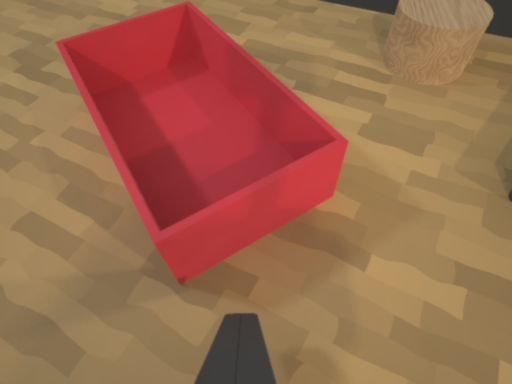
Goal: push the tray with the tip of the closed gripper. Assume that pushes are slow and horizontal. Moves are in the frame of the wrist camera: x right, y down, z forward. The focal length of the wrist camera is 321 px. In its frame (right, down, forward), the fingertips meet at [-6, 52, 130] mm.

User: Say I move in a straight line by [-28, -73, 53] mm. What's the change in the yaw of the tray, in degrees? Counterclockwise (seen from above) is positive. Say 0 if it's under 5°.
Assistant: 0

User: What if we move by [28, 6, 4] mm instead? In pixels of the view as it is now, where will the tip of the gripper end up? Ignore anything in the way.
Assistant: [309, 331]
